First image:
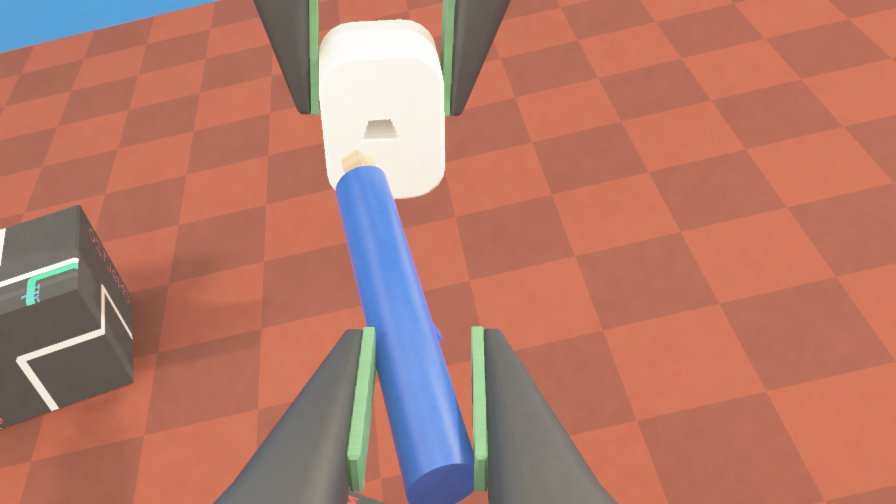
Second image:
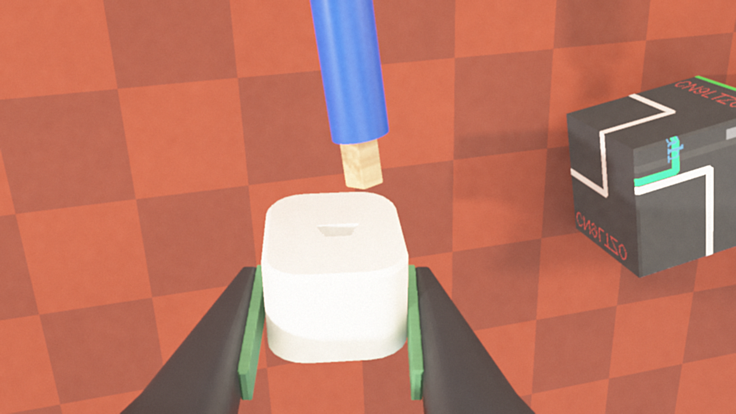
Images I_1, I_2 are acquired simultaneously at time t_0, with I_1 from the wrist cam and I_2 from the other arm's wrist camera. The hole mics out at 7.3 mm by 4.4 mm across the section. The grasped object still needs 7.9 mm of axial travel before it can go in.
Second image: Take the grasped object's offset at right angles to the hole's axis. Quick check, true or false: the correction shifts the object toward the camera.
True
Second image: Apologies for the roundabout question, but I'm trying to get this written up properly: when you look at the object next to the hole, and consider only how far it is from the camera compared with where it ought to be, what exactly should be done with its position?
Move it closer to the camera
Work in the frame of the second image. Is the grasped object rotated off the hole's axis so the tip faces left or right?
right
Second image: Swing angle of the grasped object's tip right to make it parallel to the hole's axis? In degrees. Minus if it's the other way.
-7
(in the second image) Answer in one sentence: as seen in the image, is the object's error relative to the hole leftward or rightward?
Its error is rightward.
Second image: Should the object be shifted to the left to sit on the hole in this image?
Yes
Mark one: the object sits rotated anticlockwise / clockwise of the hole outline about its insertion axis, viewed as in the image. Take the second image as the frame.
anticlockwise
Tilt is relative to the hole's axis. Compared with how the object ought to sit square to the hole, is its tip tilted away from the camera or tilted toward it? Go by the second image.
Toward it
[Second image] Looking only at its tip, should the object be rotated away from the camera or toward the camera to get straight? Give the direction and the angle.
Away from the camera, 2°
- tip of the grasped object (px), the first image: [354, 160]
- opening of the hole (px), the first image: [380, 130]
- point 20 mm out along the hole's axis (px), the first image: [385, 184]
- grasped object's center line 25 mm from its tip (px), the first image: [376, 240]
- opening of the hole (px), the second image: [337, 230]
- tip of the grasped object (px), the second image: [367, 183]
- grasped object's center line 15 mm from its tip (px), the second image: [355, 99]
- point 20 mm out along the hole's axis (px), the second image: [334, 120]
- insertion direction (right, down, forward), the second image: [0.01, 0.91, 0.42]
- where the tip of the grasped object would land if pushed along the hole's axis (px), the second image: [368, 224]
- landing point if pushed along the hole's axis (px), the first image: [353, 139]
